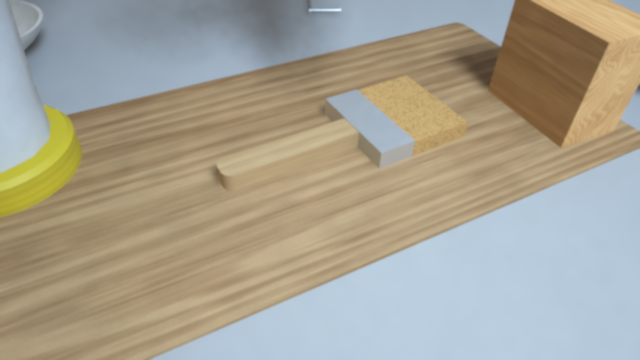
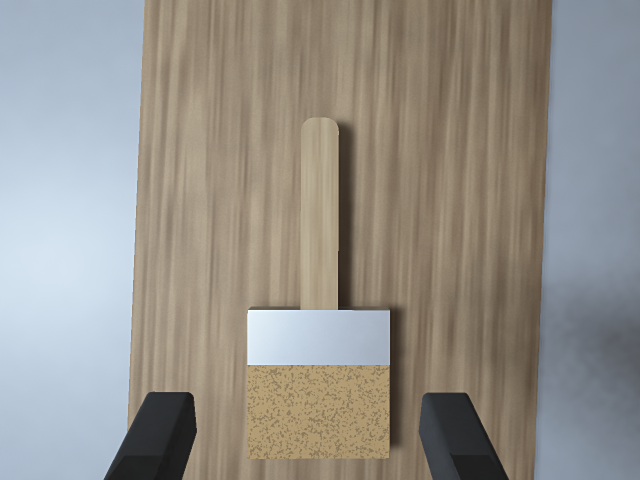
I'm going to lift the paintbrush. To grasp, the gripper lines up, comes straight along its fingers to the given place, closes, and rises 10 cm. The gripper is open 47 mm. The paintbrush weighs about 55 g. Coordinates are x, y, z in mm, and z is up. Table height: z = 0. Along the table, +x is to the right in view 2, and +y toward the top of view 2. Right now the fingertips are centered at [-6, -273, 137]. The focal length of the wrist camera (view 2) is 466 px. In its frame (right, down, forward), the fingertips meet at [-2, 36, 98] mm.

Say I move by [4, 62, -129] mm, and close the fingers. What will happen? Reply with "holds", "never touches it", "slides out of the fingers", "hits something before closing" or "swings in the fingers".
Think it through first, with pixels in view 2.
Open fingertips: [268, 186] and [364, 187]
Their height above the table: 8 mm
Way in: clear.
The fingers overlap it by 6 mm from their tips.
Width at the pads: 17 mm
Once gripped, the pads press on it head-on.
Weight: about 55 g
Center of mass: [318, 328]
The pads can hold that.
Answer: holds
